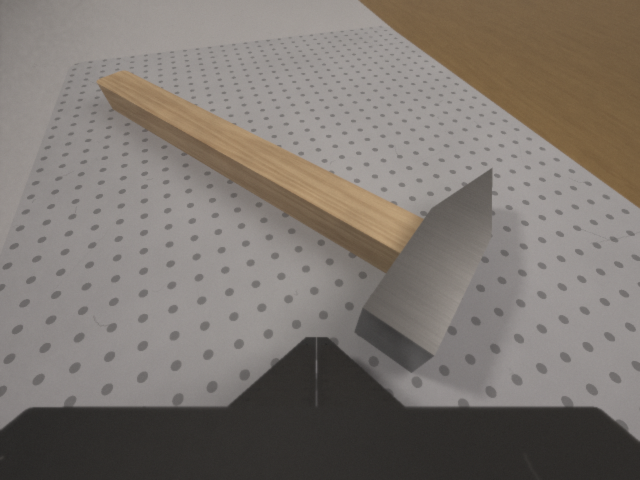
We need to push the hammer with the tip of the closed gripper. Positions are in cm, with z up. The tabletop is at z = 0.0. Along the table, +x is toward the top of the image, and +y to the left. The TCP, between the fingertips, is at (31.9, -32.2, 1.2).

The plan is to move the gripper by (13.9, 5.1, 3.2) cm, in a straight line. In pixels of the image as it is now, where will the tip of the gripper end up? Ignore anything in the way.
(229, 76)

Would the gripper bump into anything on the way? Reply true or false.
false
